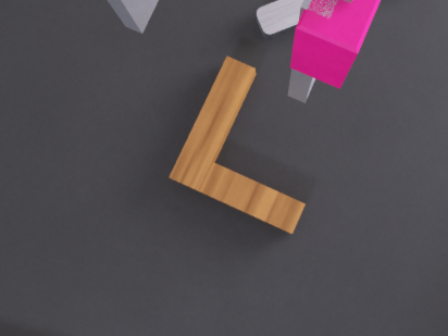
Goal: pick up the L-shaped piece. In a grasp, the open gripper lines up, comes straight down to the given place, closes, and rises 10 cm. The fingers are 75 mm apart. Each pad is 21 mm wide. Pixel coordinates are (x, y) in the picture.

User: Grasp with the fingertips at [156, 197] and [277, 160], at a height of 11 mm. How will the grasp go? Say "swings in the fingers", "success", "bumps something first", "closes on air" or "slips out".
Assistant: success
